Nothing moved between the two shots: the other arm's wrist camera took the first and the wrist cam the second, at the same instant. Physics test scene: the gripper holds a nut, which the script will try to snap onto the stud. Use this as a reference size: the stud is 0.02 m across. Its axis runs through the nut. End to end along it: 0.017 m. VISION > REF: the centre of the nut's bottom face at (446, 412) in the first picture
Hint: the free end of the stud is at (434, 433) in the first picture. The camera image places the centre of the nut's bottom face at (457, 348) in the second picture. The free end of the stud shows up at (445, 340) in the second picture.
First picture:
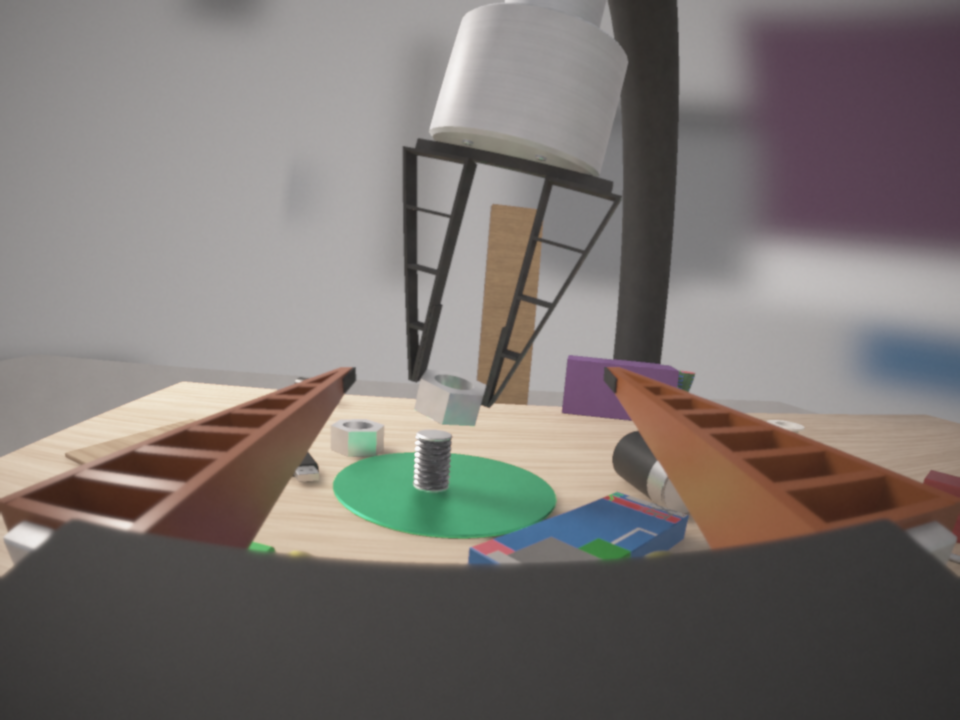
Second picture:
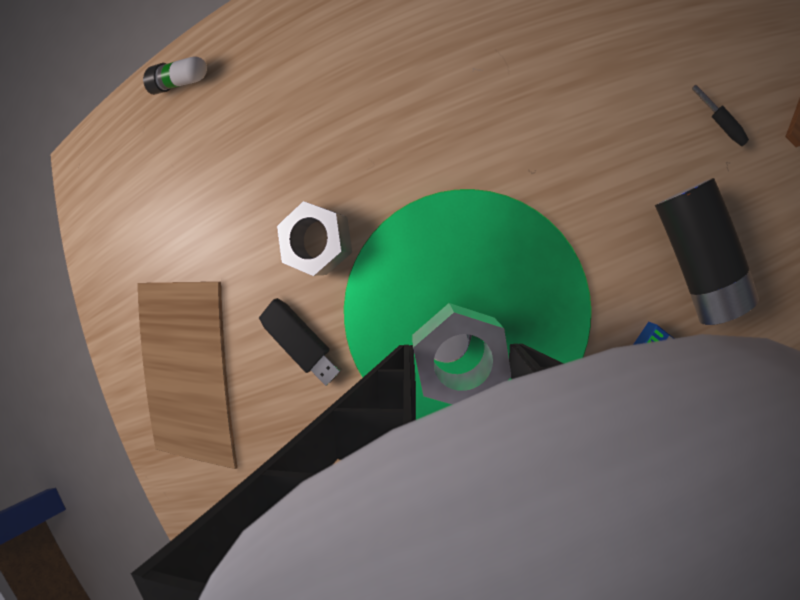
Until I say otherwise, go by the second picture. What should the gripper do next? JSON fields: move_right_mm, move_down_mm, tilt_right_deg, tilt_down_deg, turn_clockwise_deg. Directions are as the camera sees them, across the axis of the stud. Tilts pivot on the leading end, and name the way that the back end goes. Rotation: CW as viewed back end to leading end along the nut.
{"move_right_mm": -6.2, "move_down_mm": -1.0, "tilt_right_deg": -12, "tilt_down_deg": -6, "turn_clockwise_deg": 0}

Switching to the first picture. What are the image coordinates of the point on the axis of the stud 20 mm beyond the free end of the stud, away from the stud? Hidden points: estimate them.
(436, 397)

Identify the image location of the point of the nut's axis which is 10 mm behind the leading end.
(451, 394)

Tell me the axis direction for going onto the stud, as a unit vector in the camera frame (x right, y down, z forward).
[-0.08, 0.99, 0.11]

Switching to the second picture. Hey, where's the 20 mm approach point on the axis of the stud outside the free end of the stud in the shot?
(439, 349)

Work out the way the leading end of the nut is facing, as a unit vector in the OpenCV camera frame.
[0.00, -0.16, 0.99]

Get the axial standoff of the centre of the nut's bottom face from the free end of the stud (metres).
0.0129 m

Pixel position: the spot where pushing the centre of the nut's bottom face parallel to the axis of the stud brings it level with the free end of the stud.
(460, 343)

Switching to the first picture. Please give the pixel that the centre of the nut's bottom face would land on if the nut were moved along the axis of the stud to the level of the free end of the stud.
(445, 436)

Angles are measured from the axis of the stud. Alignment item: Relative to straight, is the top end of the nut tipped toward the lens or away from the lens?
The top end is tipped 9° toward the lens.
